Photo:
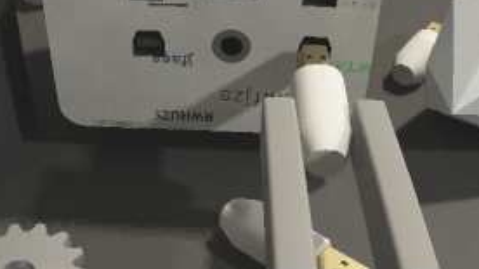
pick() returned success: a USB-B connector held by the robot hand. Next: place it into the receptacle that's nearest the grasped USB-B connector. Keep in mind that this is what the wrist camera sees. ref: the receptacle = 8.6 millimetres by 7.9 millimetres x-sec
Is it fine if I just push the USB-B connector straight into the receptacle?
Not yet. Tilt the USB-B connector's rear end 3° closer to the camera, pivoting on its leading end. Move the USB-B connector 0.6 mm right and 0.8 mm closer to the camera. Then slide it straight in.
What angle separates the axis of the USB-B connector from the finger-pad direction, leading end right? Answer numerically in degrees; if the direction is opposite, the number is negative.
1
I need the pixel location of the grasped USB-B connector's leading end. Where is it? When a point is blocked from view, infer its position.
(313, 56)
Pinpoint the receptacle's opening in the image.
(314, 50)
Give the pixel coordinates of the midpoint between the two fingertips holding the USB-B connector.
(320, 118)
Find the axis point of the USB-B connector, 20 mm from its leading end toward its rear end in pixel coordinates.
(319, 105)
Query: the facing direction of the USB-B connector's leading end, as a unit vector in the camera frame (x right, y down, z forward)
[0.02, -0.67, 0.75]
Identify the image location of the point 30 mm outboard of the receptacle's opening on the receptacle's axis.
(323, 120)
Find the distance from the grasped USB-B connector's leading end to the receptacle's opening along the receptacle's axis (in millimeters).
1.7
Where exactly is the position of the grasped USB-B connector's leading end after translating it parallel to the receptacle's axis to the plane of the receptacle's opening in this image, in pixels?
(312, 53)
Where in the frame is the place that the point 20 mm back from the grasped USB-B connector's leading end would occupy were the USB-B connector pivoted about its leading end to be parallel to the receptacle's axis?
(318, 102)
